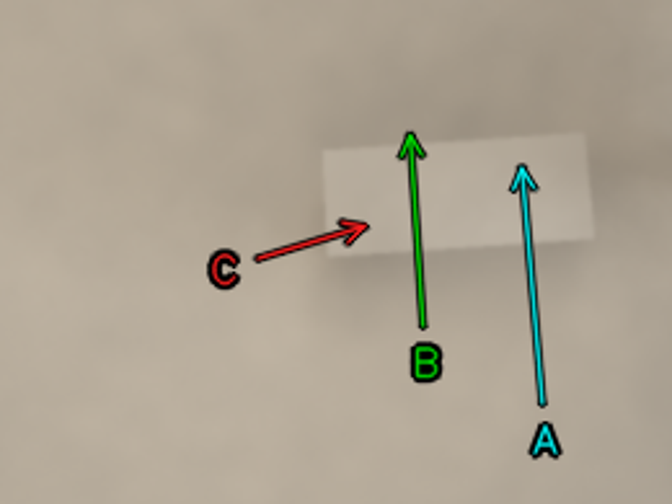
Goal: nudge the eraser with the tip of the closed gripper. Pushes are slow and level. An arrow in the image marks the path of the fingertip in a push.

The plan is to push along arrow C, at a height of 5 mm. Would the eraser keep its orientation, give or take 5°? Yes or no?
Yes
